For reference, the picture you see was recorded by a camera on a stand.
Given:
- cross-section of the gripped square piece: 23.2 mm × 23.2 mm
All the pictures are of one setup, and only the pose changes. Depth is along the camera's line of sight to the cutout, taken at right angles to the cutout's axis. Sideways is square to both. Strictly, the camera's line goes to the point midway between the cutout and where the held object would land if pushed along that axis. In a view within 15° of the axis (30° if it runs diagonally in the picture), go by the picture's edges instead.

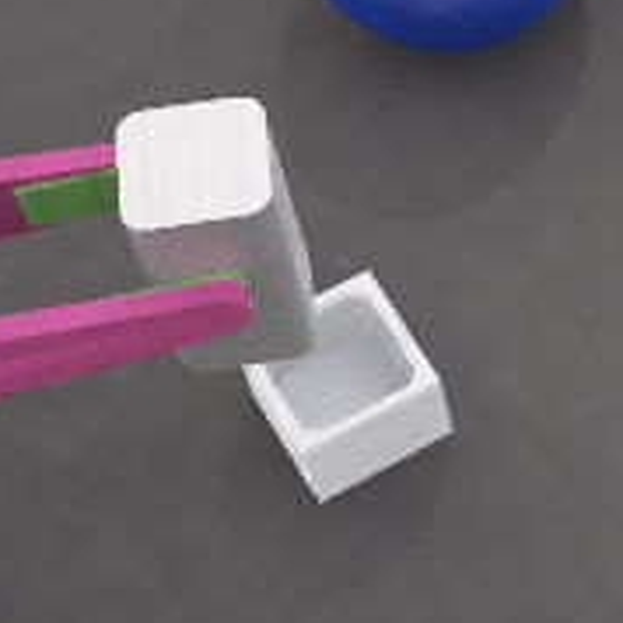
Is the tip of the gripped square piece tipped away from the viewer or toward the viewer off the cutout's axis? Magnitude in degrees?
toward, 1°
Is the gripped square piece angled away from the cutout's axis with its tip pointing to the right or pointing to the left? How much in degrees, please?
0°
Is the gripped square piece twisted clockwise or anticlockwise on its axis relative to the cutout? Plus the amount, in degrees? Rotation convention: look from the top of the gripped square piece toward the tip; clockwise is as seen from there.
clockwise, 22°
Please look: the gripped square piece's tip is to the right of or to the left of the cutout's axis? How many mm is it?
left, 11.7 mm
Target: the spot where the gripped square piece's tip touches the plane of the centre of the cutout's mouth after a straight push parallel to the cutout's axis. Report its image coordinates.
(274, 381)
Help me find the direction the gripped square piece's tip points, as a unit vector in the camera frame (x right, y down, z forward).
[0.01, 0.50, 0.86]

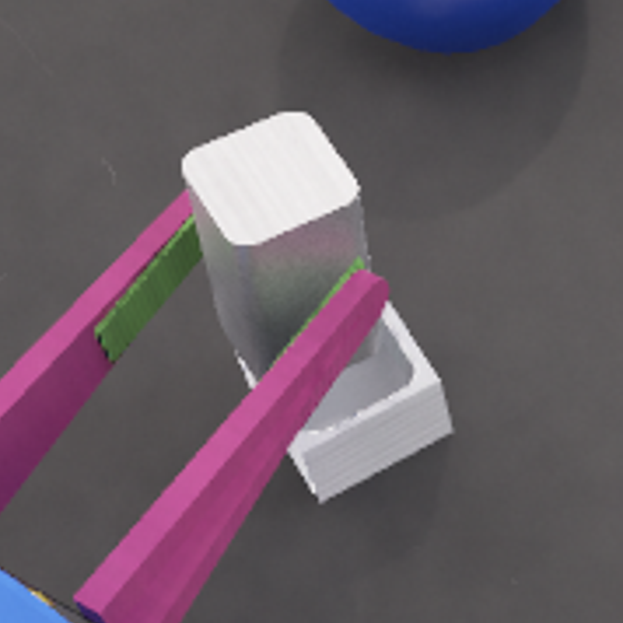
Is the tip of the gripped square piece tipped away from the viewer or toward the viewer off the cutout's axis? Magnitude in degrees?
toward, 4°
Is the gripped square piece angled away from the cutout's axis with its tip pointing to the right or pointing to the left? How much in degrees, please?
left, 5°
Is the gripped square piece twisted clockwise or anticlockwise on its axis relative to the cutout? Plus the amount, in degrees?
0°
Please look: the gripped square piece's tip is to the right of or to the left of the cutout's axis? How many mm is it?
left, 4.3 mm
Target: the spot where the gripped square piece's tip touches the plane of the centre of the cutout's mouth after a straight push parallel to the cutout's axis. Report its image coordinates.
(312, 364)
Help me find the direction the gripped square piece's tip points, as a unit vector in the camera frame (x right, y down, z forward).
[-0.04, 0.57, 0.82]

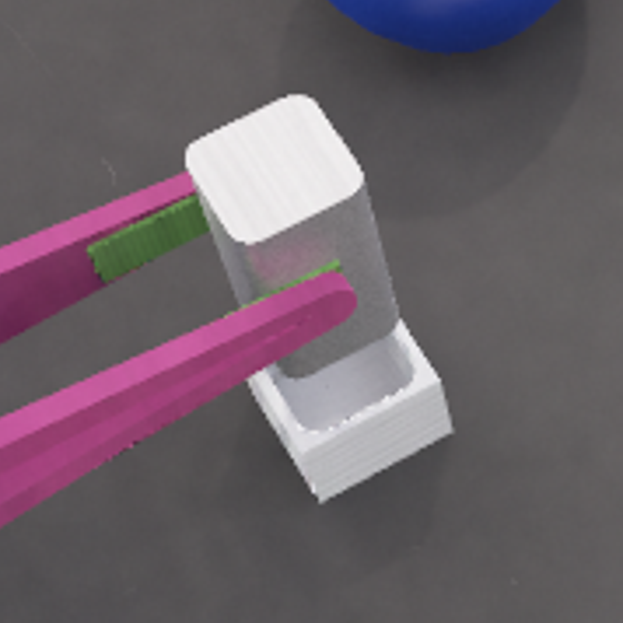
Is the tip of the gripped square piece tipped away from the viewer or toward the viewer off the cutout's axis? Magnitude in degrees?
0°
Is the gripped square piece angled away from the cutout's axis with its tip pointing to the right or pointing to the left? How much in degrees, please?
0°
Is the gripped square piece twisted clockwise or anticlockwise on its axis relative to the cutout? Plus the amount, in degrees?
0°
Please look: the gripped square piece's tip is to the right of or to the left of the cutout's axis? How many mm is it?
0.0 mm
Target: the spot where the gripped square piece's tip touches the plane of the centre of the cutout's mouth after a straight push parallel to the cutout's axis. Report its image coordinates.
(335, 360)
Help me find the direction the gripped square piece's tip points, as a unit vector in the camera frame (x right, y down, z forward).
[0.01, 0.49, 0.87]

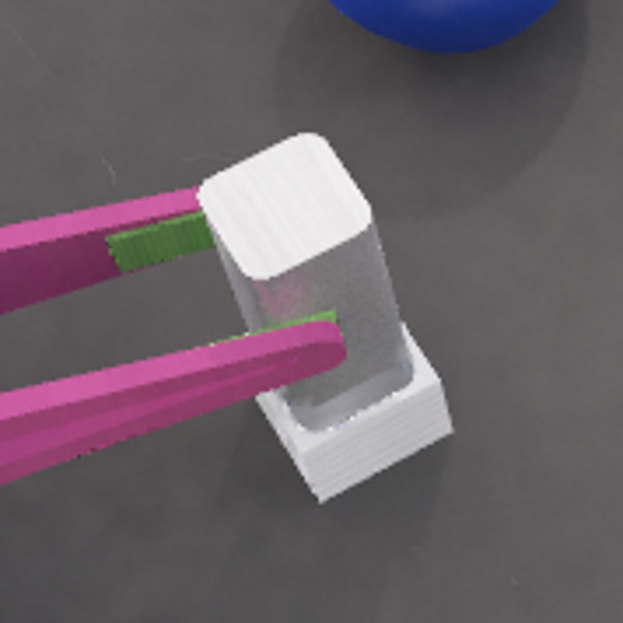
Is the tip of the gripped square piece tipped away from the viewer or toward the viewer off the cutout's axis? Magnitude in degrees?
0°
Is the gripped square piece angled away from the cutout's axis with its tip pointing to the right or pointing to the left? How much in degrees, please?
0°
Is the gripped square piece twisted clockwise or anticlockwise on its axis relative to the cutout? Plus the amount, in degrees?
0°
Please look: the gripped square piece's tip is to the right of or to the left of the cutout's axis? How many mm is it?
0.0 mm
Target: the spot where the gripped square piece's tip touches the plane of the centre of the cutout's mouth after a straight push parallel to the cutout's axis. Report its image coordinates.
(334, 359)
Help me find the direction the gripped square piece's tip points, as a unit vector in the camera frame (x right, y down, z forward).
[0.01, 0.49, 0.87]

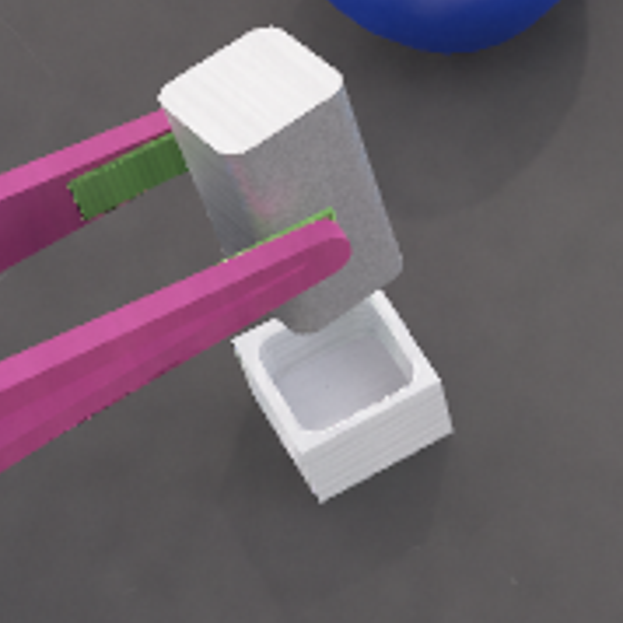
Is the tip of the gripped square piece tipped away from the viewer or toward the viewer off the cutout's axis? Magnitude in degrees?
toward, 12°
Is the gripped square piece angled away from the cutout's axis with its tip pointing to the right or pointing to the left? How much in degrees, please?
right, 2°
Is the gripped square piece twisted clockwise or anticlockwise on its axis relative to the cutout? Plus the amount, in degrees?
anticlockwise, 11°
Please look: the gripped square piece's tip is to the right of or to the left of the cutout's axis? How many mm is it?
right, 2.2 mm
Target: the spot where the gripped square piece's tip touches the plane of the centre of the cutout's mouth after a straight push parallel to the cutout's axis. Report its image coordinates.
(347, 358)
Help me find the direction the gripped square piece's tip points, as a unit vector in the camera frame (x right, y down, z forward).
[0.12, 0.63, 0.76]

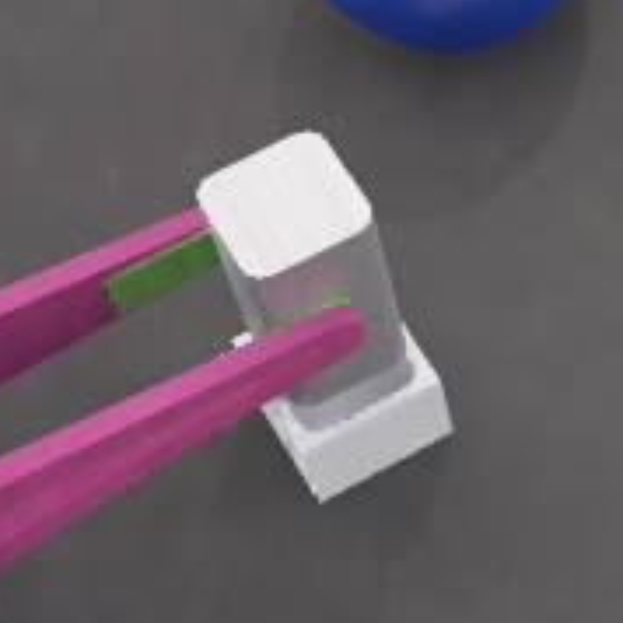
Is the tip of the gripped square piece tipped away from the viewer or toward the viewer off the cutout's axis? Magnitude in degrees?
0°
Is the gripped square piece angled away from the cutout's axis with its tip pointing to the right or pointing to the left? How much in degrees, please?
0°
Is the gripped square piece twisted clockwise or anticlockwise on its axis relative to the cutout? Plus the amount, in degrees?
0°
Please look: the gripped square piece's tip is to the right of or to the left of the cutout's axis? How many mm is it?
0.0 mm
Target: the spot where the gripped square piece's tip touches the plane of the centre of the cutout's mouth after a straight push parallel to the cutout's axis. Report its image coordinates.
(335, 360)
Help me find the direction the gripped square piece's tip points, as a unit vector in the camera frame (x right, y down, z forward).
[0.02, 0.49, 0.87]

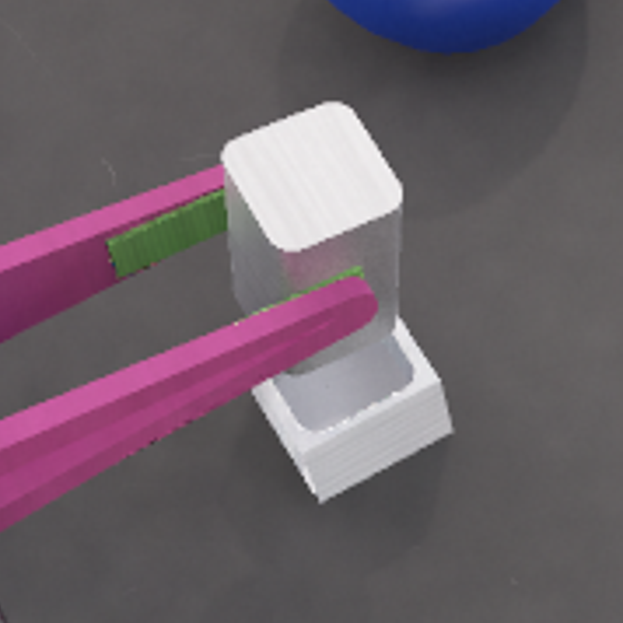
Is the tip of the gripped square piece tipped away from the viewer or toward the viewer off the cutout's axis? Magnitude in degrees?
away, 5°
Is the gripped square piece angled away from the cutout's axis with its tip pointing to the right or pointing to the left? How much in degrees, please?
left, 8°
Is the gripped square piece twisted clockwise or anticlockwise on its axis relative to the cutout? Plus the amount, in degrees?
0°
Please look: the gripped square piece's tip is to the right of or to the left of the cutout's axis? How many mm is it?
left, 0.4 mm
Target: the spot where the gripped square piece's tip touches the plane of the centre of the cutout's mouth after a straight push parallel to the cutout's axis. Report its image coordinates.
(330, 351)
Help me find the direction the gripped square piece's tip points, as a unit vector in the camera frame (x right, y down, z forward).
[-0.15, 0.45, 0.88]

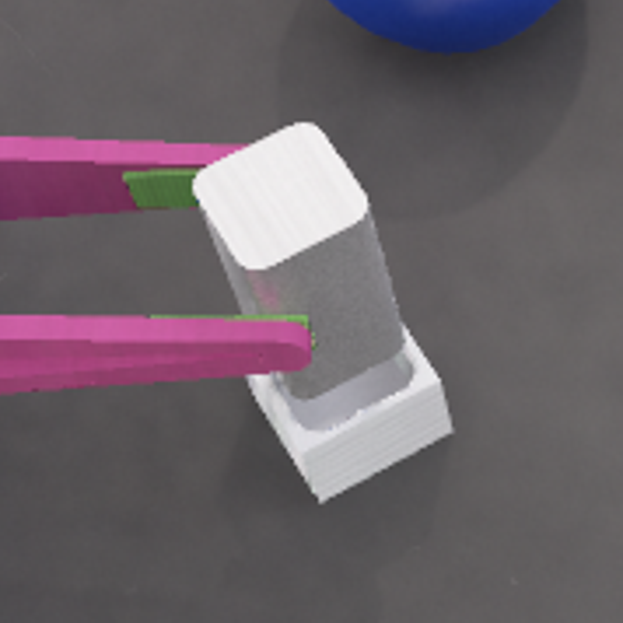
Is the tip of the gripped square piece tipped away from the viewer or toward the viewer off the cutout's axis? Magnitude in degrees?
0°
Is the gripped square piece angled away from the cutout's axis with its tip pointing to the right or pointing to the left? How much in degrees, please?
0°
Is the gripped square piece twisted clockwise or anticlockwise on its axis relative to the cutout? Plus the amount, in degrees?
0°
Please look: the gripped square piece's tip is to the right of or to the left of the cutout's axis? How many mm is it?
right, 0.1 mm
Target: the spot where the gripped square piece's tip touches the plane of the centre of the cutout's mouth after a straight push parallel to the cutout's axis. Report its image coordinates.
(335, 359)
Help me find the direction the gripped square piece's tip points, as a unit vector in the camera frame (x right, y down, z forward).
[0.02, 0.49, 0.87]
